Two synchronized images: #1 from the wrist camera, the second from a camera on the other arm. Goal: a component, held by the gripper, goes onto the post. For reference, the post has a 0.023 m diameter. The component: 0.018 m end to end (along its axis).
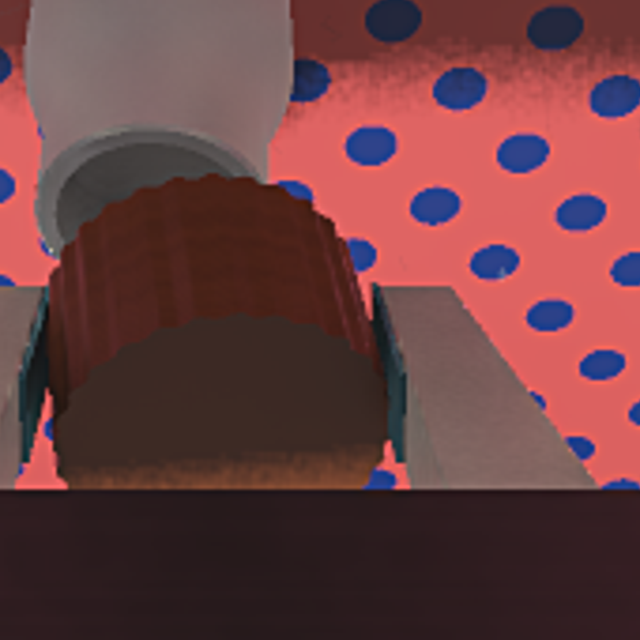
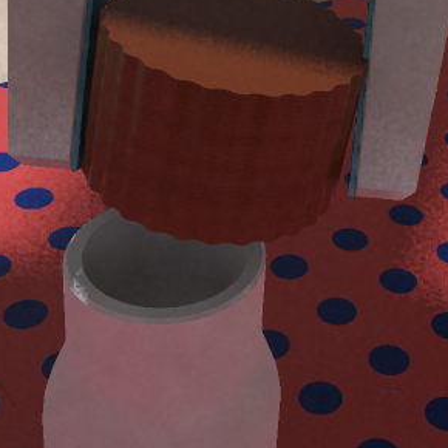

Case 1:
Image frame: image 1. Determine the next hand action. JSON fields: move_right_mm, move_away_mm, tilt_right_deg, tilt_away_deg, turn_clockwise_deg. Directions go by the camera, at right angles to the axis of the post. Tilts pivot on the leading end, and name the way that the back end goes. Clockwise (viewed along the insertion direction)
{"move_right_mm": -4.8, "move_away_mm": 1.1, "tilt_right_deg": -7, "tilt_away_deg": 4, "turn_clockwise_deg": 0}
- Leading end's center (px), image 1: (201,297)
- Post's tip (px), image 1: (152,218)
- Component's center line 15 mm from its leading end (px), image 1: (221,417)
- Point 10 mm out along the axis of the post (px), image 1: (149,291)
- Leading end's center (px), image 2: (212,168)
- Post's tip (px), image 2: (166,252)
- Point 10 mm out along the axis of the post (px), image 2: (167,182)
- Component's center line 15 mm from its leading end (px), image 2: (234,52)
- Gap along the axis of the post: 11.8 mm
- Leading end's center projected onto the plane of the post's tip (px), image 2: (209,250)
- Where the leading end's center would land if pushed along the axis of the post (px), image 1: (202,210)
